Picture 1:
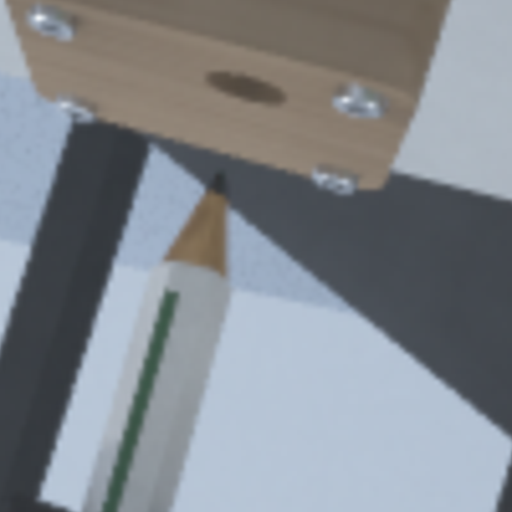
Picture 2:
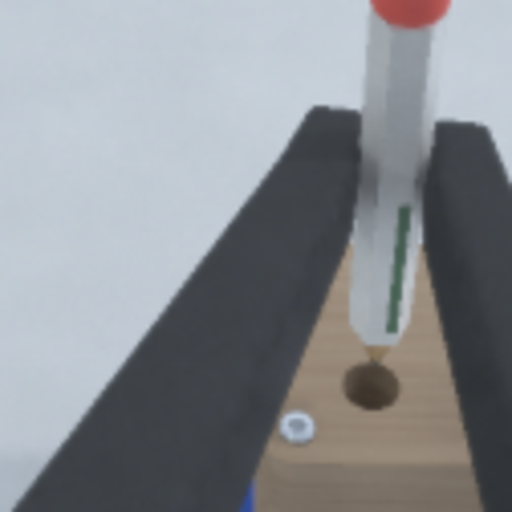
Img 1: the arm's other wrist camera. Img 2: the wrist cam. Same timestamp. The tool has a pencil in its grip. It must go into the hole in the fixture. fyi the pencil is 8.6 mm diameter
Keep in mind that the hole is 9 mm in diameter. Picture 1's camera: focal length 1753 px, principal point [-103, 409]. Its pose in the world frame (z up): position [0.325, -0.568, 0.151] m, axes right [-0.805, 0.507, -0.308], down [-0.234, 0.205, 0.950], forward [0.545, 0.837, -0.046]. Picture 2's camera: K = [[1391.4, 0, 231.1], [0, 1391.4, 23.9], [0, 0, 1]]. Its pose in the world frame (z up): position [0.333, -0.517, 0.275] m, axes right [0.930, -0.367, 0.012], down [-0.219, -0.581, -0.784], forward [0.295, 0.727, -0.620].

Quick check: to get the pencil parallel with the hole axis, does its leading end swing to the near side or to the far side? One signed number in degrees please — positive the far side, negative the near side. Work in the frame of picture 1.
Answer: -9
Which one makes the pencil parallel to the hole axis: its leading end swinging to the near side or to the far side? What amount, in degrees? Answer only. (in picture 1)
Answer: 9° to the near side
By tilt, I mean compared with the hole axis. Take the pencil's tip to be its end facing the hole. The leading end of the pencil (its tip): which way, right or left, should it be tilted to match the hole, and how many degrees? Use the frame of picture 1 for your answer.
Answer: Right, 2°
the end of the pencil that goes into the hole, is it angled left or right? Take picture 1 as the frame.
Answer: left
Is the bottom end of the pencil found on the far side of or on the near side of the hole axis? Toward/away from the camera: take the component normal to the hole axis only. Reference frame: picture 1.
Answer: Near side
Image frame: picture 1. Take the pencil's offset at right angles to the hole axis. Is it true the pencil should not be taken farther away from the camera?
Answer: No
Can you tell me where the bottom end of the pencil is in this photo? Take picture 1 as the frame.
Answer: [222, 172]
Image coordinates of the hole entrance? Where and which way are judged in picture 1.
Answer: [246, 88]
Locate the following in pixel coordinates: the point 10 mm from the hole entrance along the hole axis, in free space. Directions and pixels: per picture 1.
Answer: [217, 178]
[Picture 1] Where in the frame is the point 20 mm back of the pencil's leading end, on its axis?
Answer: [171, 351]
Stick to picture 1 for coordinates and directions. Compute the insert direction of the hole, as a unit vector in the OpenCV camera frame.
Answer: [0.31, -0.95, 0.05]
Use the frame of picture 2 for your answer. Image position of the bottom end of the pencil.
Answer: [374, 363]
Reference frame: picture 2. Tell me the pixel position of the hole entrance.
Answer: [371, 386]
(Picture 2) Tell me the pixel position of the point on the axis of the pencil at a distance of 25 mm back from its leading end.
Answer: [383, 271]
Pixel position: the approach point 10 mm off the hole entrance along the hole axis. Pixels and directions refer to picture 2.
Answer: [376, 344]
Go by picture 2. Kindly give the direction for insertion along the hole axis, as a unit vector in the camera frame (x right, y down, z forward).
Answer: [-0.01, 0.78, 0.62]
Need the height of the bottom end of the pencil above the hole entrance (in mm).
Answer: 10
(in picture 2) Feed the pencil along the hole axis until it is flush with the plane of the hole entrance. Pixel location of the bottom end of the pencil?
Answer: [369, 405]
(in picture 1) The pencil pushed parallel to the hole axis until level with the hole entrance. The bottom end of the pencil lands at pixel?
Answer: [251, 80]
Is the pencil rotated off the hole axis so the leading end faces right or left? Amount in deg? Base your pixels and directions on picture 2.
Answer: 1° right
